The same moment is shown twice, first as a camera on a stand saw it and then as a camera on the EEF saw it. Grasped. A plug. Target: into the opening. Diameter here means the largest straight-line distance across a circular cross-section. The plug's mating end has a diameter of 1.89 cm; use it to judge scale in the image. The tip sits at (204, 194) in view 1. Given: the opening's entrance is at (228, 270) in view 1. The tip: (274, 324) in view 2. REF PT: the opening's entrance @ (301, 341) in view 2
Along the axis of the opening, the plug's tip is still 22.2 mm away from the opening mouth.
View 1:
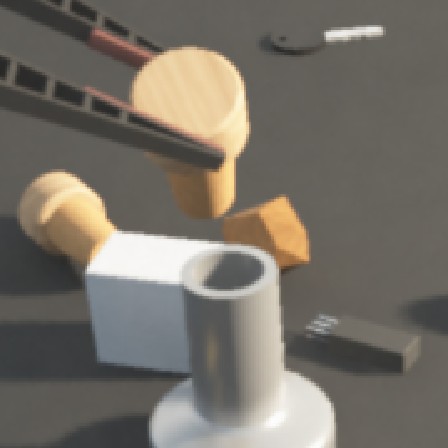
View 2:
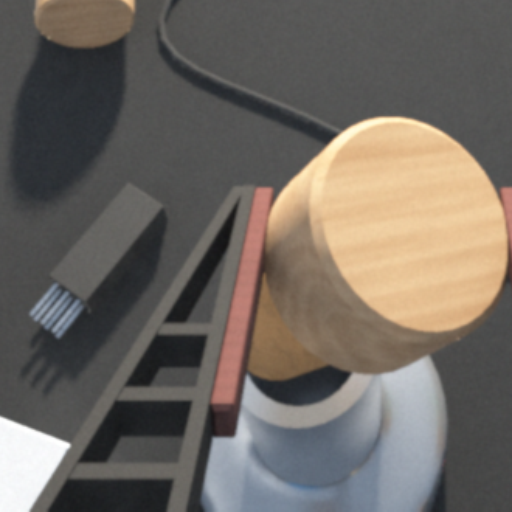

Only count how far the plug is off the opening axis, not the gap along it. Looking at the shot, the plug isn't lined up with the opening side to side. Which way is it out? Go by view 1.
Left
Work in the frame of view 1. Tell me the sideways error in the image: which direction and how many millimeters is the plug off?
Left, 4.3 mm
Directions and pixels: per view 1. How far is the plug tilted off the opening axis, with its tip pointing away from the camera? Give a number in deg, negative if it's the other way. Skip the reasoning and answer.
27
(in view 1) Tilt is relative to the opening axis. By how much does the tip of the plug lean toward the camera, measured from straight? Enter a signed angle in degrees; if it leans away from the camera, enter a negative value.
-27°
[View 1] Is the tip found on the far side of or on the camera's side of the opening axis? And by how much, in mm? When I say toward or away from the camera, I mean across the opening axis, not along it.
far side, 2.4 mm
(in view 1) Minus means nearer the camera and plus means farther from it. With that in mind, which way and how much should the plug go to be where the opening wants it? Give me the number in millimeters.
-2.4 mm
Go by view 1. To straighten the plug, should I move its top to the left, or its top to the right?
Top to the right
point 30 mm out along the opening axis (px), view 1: (219, 171)
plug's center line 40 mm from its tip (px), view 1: (187, 100)
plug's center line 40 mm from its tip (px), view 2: (404, 230)
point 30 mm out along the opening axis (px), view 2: (287, 274)
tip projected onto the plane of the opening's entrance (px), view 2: (286, 370)
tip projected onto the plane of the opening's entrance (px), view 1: (211, 267)
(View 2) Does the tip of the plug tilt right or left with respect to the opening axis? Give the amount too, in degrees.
left, 26°
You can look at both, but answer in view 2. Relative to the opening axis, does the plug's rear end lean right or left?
right
